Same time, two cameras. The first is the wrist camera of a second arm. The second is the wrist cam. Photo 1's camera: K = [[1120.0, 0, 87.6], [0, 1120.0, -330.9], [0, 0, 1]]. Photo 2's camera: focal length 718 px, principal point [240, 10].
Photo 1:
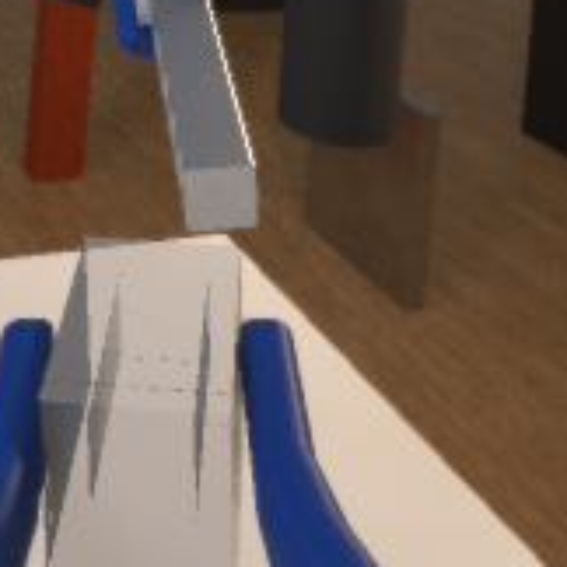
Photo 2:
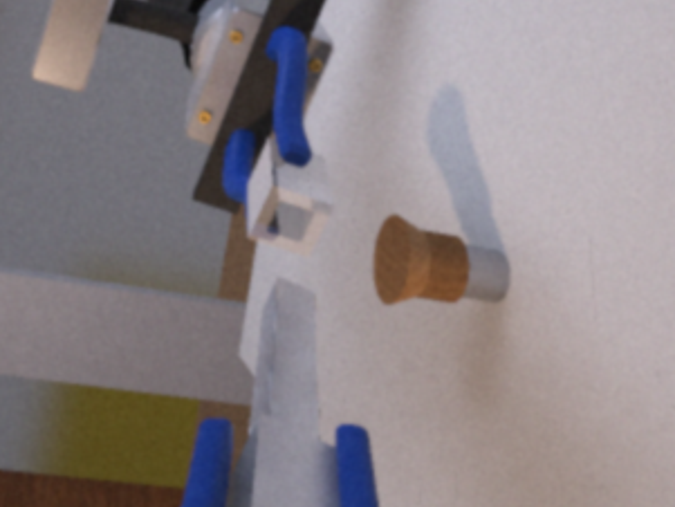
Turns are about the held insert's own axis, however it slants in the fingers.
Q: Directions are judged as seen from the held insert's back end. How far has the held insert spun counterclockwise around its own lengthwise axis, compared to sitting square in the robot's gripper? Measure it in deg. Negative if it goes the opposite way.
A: -24

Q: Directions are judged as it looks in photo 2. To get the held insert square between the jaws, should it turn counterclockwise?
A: yes
